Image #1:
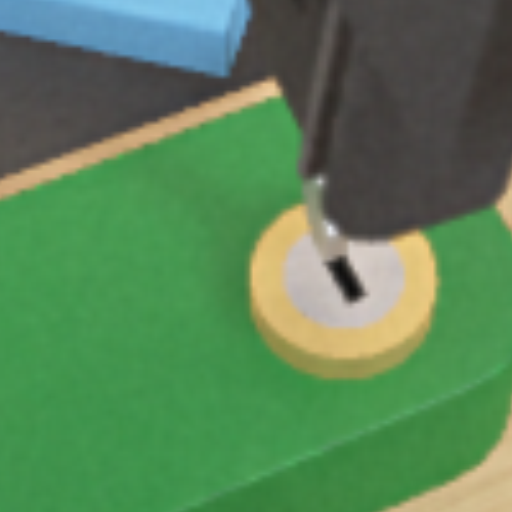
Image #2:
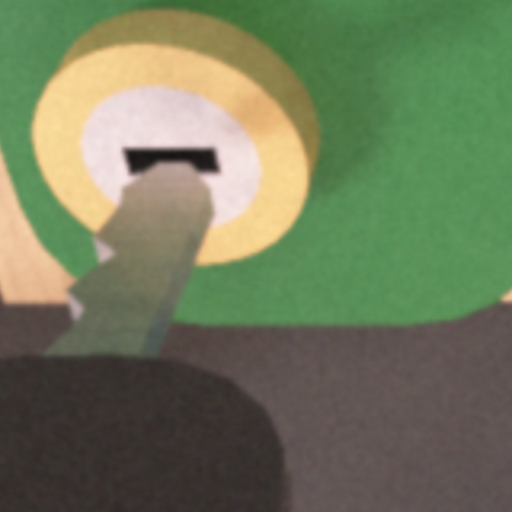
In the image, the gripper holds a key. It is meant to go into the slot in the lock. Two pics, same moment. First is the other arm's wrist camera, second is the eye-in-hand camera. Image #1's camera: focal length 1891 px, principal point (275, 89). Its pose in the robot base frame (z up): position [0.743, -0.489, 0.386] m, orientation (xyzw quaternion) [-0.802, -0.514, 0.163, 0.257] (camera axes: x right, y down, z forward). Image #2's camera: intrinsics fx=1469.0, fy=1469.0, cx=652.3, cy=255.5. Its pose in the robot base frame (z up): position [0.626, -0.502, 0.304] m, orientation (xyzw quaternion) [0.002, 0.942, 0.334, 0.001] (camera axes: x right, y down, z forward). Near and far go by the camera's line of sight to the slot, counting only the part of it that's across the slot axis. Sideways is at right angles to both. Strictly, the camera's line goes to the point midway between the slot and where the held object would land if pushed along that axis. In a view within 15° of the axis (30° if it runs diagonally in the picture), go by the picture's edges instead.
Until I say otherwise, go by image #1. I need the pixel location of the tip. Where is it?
(328, 250)
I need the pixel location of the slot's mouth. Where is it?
(343, 274)
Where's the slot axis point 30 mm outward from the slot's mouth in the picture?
(354, 104)
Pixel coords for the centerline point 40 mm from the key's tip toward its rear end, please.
(316, 9)
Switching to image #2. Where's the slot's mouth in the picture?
(172, 160)
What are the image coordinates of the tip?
(176, 176)
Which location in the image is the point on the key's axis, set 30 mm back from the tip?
(28, 493)
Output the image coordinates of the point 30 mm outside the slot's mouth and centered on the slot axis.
(31, 480)
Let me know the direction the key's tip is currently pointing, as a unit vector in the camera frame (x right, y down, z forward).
[-0.01, -0.59, 0.81]
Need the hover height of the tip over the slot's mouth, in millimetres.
3 mm
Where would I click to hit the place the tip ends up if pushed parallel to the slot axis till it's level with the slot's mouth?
(189, 147)
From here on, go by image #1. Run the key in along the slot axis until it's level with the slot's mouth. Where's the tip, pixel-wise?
(327, 267)
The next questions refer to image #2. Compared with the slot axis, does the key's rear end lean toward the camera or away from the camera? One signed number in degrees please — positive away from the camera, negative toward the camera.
-3
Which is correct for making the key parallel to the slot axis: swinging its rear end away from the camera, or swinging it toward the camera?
Away
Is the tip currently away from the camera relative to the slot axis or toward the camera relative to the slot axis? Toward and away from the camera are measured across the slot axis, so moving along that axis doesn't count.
Toward
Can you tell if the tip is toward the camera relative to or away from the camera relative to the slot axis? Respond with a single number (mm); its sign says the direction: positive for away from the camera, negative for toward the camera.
-2
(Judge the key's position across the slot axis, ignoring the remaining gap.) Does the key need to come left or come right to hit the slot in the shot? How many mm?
Left, 1 mm
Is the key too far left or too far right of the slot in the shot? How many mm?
Right, 1 mm
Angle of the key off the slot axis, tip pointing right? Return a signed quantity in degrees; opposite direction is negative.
1
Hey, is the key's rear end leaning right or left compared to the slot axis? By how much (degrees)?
Left, 1°
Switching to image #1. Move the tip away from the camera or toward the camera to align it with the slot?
Toward
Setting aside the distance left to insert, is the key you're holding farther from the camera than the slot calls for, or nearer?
Farther
